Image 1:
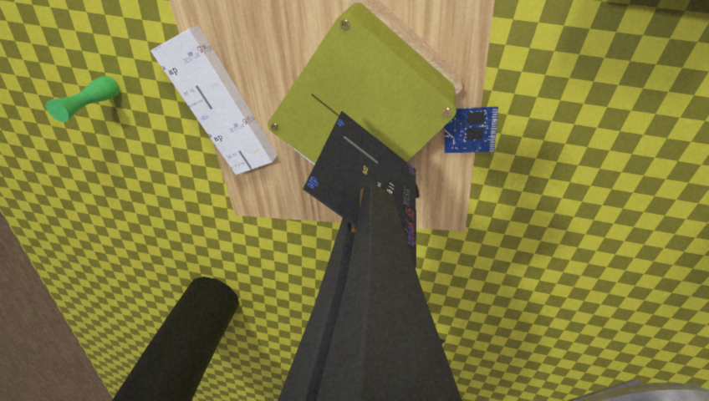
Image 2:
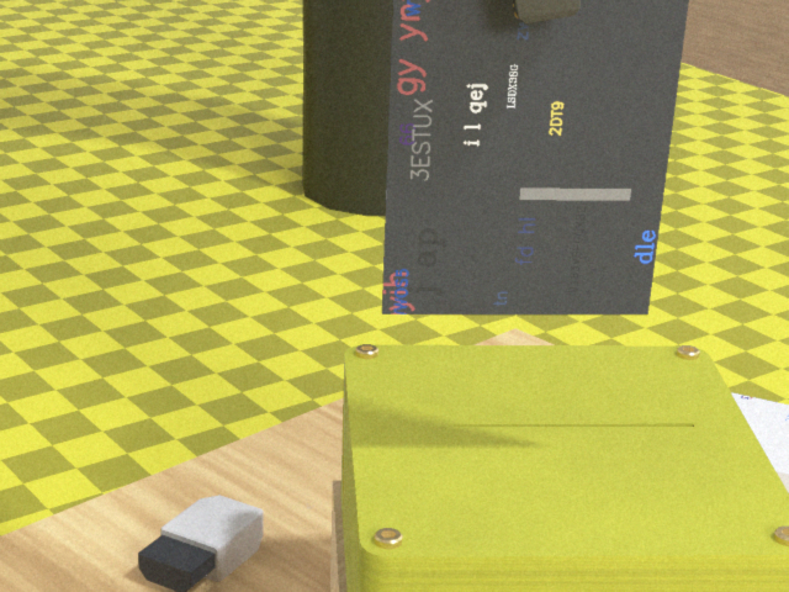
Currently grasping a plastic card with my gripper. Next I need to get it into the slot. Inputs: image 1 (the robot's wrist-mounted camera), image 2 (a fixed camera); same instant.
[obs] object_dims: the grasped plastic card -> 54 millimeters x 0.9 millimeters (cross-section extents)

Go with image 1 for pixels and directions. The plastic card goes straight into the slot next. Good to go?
No. Swing the plastic card's tail end 5° farther from the camera, pivoting on its tip. Shift the plastic card 24.1 mm left and 15.3 mm farther from the camera. Then slide it straight in.
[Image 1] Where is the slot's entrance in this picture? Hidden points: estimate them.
(345, 120)
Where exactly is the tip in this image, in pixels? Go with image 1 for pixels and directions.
(379, 141)
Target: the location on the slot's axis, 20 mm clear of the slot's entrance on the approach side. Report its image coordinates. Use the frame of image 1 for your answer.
(338, 133)
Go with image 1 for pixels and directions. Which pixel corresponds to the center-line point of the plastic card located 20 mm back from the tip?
(376, 156)
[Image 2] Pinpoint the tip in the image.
(515, 314)
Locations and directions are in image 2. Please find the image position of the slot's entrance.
(574, 425)
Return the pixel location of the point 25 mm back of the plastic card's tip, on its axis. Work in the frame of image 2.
(524, 201)
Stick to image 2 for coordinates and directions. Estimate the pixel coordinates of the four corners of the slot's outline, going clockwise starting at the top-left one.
(457, 423), (688, 423), (690, 426), (457, 426)
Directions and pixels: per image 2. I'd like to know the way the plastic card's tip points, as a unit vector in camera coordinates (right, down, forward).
[-0.04, 0.88, 0.48]
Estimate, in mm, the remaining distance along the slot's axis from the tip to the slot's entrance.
36.8 mm
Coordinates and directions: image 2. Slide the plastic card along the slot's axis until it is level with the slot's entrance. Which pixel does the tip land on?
(504, 473)
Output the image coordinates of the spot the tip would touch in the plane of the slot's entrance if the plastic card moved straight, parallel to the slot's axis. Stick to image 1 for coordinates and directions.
(387, 115)
